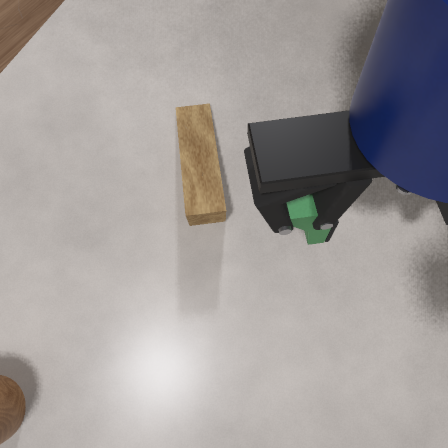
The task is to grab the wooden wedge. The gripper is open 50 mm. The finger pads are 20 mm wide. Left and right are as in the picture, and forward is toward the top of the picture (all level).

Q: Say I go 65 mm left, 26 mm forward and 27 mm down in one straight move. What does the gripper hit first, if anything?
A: Nothing
